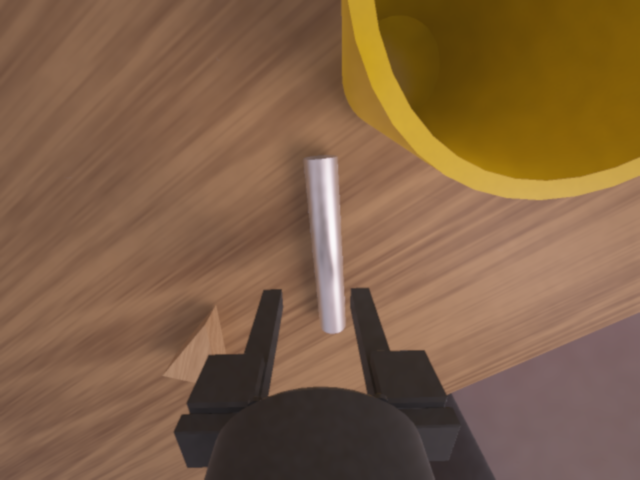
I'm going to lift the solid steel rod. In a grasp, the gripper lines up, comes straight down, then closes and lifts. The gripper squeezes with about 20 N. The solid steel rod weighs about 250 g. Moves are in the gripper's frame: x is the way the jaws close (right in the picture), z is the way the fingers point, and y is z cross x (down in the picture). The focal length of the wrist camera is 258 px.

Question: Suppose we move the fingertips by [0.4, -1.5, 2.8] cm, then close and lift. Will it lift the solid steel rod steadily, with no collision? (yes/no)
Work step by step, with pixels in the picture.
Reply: Open fingertips: [292, 251] and [351, 250]
Their height above the table: 0.4 cm
Way in: clear.
The fingers overlap it by 1.4 cm from their tips.
Width at the pads: 1.9 cm
Once gripped, the pads press on it head-on.
Weight: about 250 g
Center of mass: [327, 252], 0.1 cm horizontally from the middle of where it's gripped
The pads can hold that.
Answer: yes

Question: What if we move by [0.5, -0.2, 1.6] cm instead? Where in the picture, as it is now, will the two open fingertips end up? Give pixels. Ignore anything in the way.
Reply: [293, 278] and [355, 277]

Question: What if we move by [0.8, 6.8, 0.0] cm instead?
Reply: [300, 377] and [356, 376]

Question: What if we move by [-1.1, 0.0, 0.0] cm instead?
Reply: [264, 296] and [330, 295]
